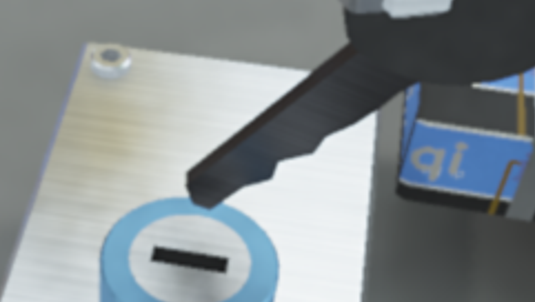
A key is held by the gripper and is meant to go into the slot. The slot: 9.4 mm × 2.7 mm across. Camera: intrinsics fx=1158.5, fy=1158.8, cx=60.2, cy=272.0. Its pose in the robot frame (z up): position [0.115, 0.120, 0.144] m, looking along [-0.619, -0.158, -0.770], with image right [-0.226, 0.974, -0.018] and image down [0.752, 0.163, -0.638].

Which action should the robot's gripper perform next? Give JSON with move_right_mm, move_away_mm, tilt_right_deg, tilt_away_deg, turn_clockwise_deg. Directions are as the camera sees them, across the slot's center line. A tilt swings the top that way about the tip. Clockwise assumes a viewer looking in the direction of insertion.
{"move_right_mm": -0.7, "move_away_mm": -5.2, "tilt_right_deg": -31, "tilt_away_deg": 10, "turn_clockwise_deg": 13}
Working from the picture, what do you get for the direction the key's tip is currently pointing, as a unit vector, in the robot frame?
[-0.12, -0.52, -0.85]
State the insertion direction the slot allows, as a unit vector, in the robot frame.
[0.00, 0.00, -1.00]
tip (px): (201, 200)
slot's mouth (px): (189, 259)
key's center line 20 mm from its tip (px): (306, 122)
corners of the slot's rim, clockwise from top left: (153, 245), (229, 257), (226, 274), (149, 261)
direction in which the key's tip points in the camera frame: [-0.47, 0.37, 0.80]
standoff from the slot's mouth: 5.2 mm
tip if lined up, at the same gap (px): (192, 231)
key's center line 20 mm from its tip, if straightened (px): (215, 73)
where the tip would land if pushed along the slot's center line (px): (198, 229)
